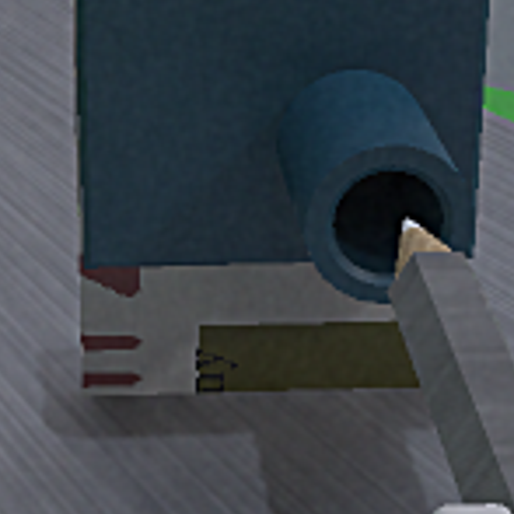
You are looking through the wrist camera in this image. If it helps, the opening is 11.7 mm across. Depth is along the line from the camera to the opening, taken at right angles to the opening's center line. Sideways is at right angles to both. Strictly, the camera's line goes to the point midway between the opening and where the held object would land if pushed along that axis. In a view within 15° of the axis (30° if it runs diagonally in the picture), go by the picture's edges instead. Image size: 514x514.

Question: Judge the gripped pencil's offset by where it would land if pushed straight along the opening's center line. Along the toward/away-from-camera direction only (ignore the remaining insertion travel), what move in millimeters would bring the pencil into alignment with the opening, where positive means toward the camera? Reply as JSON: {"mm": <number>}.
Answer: {"mm": -4.2}

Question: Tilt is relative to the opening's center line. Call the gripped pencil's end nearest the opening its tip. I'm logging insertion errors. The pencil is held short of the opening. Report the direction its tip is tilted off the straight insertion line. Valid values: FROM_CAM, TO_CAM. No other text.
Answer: TO_CAM

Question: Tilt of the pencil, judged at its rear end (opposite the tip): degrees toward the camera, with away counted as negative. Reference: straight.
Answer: -3°
